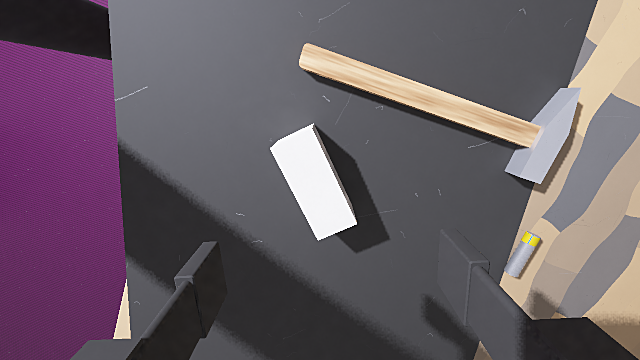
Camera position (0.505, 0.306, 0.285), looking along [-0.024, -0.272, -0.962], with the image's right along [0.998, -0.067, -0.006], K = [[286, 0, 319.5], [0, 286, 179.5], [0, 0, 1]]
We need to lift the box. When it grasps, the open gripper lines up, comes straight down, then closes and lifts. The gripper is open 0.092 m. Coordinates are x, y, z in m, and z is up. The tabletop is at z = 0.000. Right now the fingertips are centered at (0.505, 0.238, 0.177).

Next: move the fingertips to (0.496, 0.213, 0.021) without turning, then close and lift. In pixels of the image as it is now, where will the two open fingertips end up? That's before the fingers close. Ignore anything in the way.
(271, 199) and (365, 194)

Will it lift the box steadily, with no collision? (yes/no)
yes
